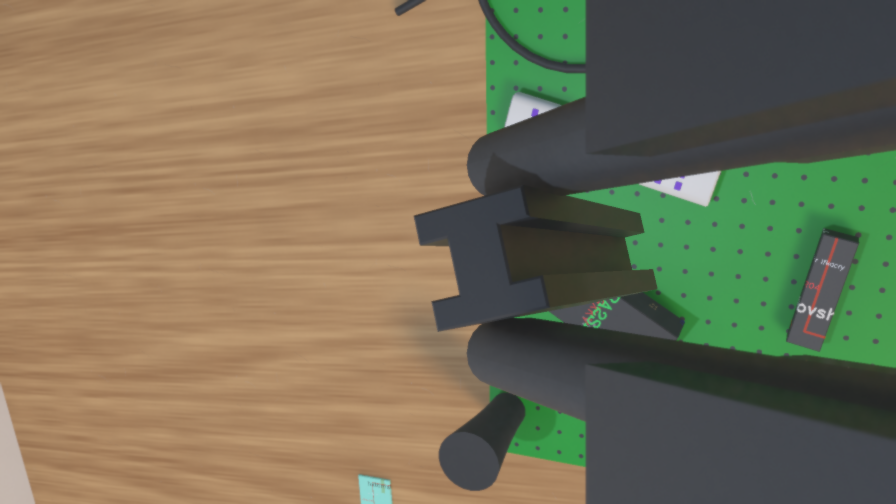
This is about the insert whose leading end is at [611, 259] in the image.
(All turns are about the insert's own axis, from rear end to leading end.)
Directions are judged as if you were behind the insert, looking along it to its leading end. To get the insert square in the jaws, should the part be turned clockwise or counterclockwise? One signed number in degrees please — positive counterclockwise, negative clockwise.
-13

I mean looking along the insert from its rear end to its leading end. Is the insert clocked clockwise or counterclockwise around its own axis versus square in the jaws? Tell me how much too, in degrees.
Counterclockwise, 13 degrees
